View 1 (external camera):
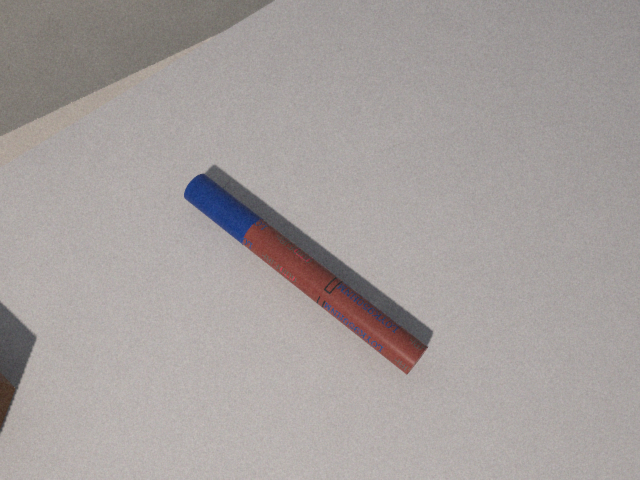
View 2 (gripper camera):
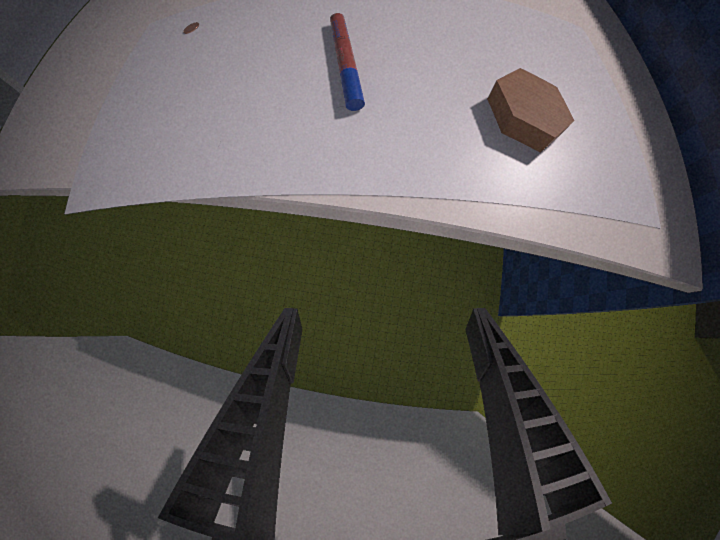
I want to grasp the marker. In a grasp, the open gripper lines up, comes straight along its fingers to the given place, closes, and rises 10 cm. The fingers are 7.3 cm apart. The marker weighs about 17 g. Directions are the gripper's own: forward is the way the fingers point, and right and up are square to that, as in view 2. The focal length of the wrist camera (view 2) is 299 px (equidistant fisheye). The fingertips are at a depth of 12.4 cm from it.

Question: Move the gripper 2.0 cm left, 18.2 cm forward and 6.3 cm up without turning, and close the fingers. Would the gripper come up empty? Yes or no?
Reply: No
